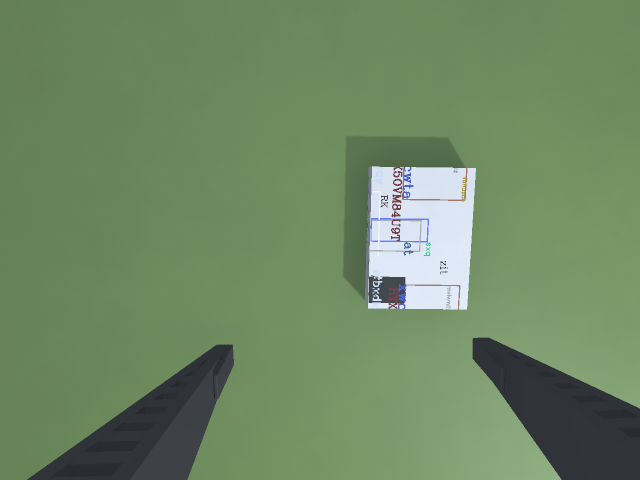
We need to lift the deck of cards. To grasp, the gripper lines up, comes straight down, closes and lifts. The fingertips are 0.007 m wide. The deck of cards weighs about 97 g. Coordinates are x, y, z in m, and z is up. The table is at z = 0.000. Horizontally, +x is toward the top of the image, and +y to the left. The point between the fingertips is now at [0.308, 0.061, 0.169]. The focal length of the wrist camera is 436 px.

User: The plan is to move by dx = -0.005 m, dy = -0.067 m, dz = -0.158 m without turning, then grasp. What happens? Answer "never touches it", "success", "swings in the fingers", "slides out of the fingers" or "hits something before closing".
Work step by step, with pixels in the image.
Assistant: Open fingertips: [375, 268] and [488, 265]
Their height above the table: 0.011 m
Way in: a finger hits the deck of cards at [375, 276].
Answer: hits something before closing

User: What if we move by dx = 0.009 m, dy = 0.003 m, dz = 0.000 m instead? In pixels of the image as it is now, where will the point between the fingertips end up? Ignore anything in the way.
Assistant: [344, 325]

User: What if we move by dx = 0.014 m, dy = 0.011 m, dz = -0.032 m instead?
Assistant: [318, 286]
